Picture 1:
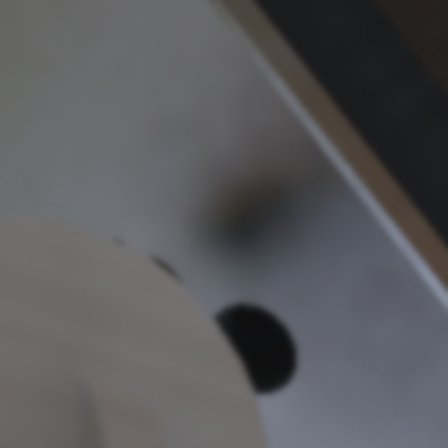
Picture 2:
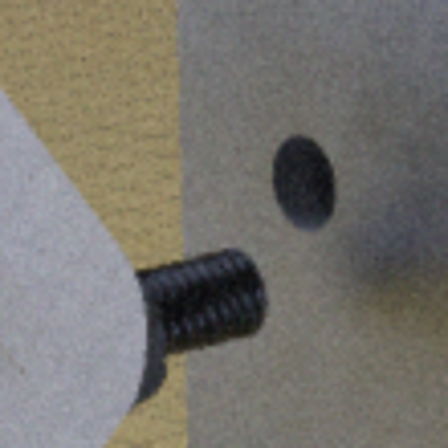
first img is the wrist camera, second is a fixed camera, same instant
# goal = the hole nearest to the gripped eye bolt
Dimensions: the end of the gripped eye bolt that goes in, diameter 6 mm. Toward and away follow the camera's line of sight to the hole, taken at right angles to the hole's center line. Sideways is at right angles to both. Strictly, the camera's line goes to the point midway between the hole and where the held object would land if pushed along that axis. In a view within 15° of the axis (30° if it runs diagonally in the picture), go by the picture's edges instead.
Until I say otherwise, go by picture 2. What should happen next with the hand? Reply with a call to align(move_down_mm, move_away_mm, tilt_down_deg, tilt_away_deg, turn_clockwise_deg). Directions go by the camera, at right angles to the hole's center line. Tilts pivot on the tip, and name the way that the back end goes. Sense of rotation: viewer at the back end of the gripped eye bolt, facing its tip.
align(-6.2, -1.8, -2, -5, 0)
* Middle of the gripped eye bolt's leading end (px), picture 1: [146, 299]
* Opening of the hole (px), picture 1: [251, 349]
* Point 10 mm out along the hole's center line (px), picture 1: [171, 415]
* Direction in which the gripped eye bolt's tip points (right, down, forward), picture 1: [0.61, -0.34, 0.72]
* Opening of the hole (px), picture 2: [304, 183]
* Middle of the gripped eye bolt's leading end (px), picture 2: [242, 291]
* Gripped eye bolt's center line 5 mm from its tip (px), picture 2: [179, 306]
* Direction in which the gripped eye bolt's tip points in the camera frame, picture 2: [0.86, -0.15, 0.50]
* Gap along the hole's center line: 5.3 mm
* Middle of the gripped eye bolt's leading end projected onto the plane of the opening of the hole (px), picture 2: [305, 279]
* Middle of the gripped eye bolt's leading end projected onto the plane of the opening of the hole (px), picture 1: [190, 269]
